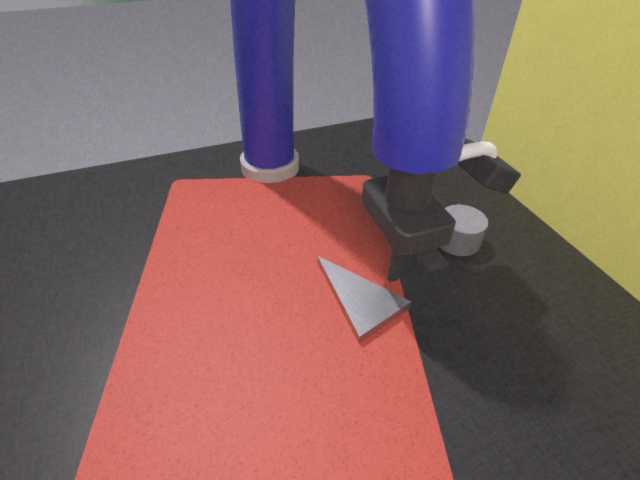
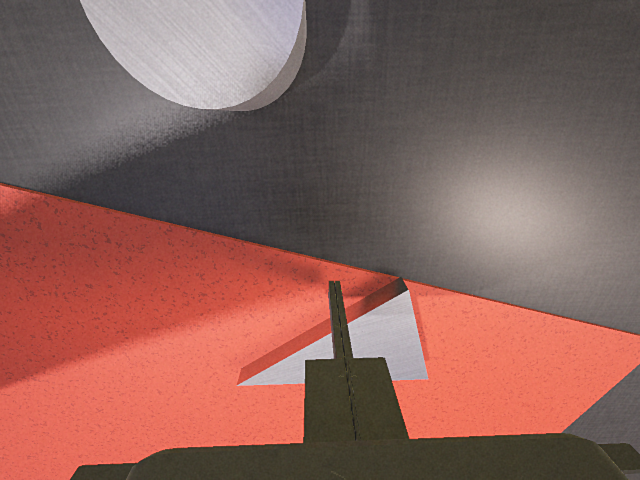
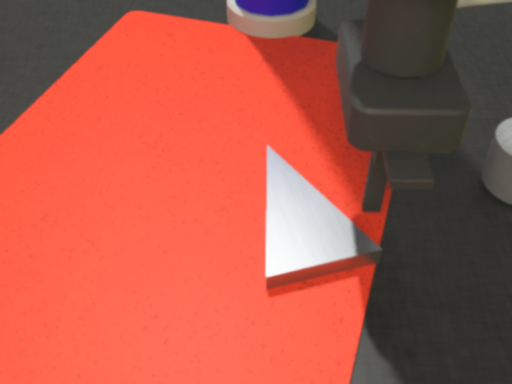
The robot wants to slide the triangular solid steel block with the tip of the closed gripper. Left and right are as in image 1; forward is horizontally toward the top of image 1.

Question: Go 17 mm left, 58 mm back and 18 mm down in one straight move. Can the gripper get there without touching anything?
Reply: No
